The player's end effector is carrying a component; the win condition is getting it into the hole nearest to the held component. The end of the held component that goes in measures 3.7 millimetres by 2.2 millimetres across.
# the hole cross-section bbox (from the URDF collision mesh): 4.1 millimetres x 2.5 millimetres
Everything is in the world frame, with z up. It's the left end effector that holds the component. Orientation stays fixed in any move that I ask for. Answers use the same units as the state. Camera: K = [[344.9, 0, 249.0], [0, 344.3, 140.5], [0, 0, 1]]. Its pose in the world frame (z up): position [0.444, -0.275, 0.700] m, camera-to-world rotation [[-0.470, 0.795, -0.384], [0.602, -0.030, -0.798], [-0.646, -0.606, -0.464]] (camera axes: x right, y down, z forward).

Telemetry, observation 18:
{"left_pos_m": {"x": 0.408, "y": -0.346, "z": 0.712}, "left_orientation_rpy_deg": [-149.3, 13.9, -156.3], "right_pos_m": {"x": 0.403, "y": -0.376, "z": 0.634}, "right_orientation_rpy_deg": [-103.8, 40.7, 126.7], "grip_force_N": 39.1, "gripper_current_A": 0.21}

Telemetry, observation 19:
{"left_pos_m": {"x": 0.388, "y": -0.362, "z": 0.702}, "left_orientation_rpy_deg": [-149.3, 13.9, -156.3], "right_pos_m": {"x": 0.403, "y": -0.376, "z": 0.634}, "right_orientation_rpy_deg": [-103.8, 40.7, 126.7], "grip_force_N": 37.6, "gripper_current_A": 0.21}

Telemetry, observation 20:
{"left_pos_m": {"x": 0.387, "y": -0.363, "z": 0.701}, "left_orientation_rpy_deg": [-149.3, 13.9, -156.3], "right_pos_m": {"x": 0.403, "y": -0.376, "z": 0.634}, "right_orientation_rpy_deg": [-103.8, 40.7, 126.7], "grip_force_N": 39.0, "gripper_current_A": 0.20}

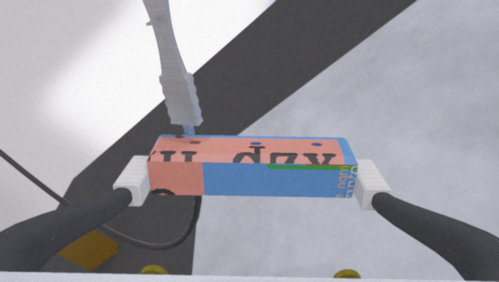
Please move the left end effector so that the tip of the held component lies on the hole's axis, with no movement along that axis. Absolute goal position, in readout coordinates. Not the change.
{"x": 0.386, "y": -0.363, "z": 0.700}

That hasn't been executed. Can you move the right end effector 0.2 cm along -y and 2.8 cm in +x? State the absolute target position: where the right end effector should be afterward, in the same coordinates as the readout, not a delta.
{"x": 0.431, "y": -0.378, "z": 0.634}
